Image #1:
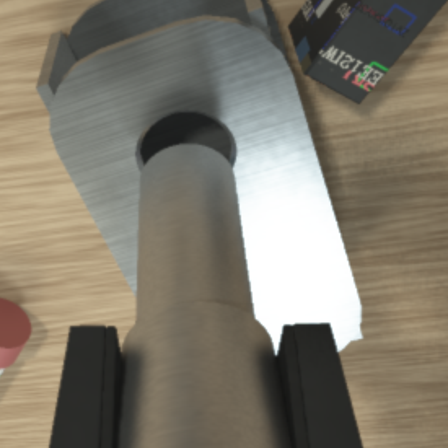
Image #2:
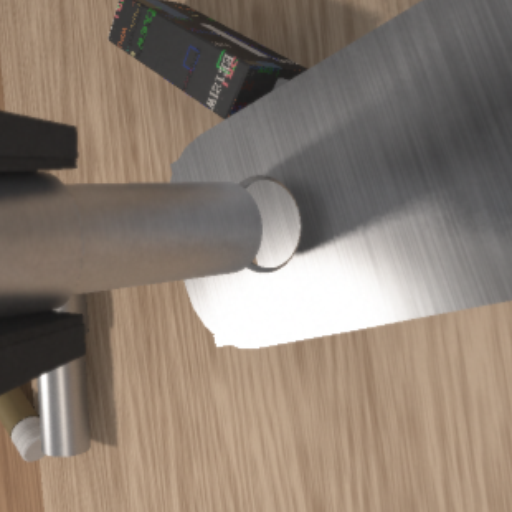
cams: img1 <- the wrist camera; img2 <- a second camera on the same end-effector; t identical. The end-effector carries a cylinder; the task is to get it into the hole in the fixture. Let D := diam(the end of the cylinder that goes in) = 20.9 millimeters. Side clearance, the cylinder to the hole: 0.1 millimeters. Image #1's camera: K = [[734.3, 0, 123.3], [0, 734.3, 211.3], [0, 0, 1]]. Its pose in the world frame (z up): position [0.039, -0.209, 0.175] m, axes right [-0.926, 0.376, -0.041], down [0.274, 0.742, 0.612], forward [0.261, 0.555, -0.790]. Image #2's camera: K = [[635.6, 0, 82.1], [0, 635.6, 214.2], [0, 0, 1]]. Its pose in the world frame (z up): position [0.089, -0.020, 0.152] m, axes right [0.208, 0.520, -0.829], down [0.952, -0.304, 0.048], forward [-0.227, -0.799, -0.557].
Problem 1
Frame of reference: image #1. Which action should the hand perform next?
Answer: It's lined up and straight, so slide it straight in.
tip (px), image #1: x=187, y=184
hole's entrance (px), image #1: x=185, y=154
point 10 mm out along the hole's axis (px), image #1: x=187, y=179
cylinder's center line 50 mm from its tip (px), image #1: x=197, y=363
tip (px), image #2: x=225, y=227
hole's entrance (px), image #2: x=259, y=224
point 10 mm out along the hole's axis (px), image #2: x=230, y=226
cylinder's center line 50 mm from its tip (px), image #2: x=35, y=241
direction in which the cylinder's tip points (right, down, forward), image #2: [0.82, -0.04, 0.57]
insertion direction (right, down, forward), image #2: [0.83, -0.05, 0.56]
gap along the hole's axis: 12 mm
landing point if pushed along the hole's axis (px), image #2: x=260, y=224
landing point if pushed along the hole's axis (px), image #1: x=185, y=154
